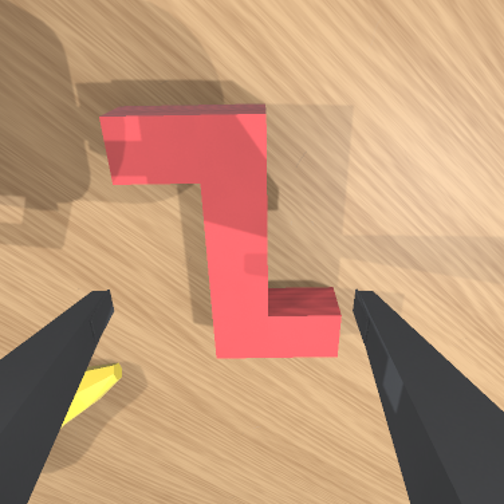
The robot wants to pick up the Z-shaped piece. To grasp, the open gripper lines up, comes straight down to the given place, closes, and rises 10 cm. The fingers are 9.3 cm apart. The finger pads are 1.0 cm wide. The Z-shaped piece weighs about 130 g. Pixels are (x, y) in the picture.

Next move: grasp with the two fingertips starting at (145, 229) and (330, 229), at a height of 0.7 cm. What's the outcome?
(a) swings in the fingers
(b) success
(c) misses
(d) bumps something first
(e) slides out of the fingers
b
